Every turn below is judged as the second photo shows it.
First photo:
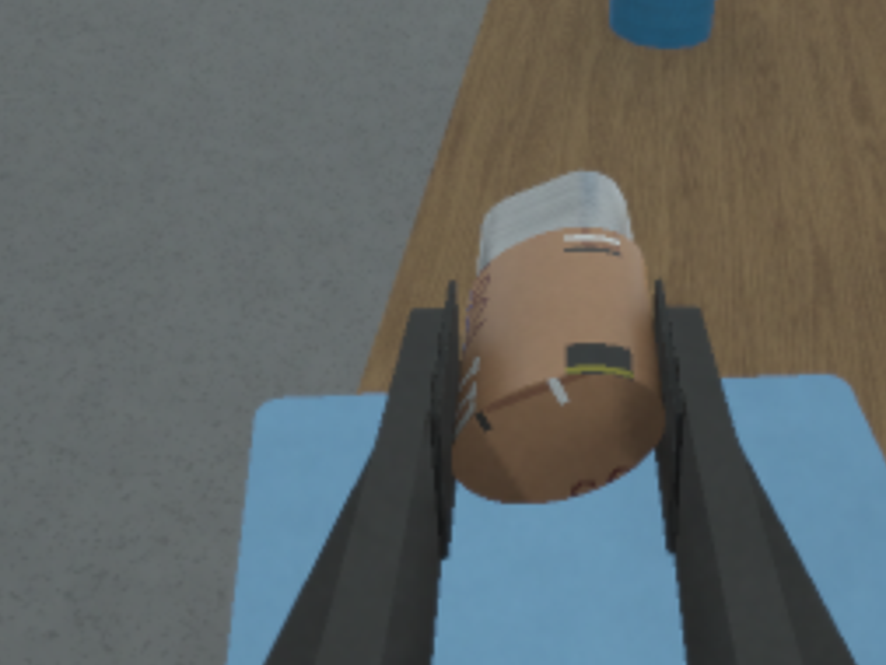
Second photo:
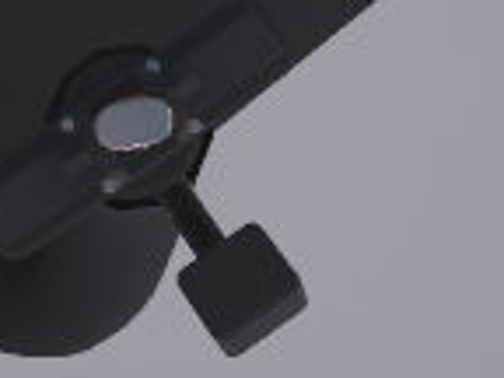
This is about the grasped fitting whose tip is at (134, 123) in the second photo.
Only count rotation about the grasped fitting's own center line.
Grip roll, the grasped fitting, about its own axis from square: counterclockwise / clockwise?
Clockwise

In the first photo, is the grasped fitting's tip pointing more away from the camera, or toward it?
Away

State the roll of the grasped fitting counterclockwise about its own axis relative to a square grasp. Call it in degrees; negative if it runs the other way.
-24
